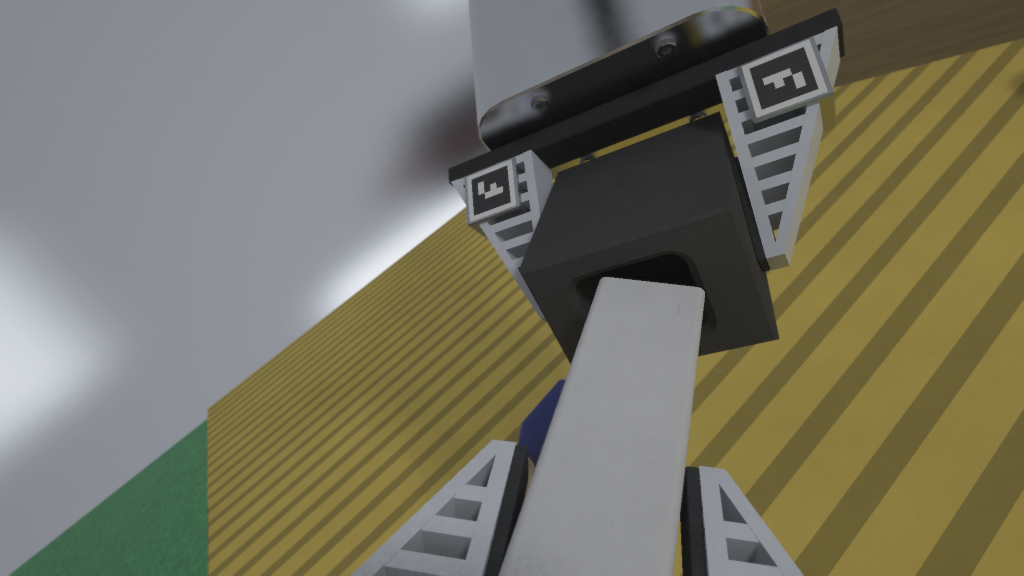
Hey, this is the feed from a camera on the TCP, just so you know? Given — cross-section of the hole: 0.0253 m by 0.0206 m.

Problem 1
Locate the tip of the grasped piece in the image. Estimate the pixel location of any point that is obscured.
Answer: (649, 312)
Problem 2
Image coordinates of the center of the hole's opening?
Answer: (640, 308)
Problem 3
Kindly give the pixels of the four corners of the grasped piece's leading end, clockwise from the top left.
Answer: (601, 276), (703, 288), (696, 346), (601, 333)
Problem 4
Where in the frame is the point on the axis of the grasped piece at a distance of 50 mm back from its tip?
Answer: (602, 522)
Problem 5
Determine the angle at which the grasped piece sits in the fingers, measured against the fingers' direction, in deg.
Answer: 8.1 degrees
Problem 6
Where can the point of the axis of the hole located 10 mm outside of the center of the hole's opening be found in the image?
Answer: (637, 336)
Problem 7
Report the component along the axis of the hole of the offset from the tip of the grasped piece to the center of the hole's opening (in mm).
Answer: 5.9 mm
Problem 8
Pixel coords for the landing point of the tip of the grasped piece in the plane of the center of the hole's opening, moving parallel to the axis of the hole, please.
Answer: (650, 296)
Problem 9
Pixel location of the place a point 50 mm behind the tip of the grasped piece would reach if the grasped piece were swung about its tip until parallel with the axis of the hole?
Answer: (634, 519)
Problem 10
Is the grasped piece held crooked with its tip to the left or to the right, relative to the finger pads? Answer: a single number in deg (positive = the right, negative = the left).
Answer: +7.1
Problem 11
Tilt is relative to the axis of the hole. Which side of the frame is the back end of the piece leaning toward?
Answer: Left
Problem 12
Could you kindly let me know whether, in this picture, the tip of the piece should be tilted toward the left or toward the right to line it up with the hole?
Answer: The tip should be tilted toward the left.
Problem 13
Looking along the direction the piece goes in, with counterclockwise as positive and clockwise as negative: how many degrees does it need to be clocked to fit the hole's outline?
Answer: 22.7°
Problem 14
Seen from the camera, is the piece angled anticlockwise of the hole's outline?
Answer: No
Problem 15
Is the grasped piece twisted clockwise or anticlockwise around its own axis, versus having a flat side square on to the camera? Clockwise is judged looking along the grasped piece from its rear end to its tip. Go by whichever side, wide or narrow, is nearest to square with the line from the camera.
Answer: Anticlockwise
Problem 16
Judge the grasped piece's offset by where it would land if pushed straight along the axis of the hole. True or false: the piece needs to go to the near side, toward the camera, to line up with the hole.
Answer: False
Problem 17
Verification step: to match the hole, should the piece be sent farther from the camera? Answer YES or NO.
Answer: YES
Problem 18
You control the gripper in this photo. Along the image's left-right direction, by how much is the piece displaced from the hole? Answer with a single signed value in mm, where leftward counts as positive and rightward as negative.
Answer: -2.0 mm
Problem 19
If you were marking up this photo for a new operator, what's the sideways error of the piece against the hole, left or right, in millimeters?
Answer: Right, 2.0 mm
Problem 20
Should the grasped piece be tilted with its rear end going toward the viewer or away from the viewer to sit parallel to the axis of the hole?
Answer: Toward
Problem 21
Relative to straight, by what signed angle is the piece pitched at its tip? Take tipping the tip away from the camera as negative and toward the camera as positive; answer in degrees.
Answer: +2.6°
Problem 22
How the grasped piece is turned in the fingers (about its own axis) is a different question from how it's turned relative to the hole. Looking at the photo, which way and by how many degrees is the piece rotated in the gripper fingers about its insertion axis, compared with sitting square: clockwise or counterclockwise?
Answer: counterclockwise, 2.8°
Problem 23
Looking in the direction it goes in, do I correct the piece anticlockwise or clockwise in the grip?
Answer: clockwise
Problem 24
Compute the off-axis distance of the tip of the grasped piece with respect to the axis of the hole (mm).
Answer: 4.1 mm
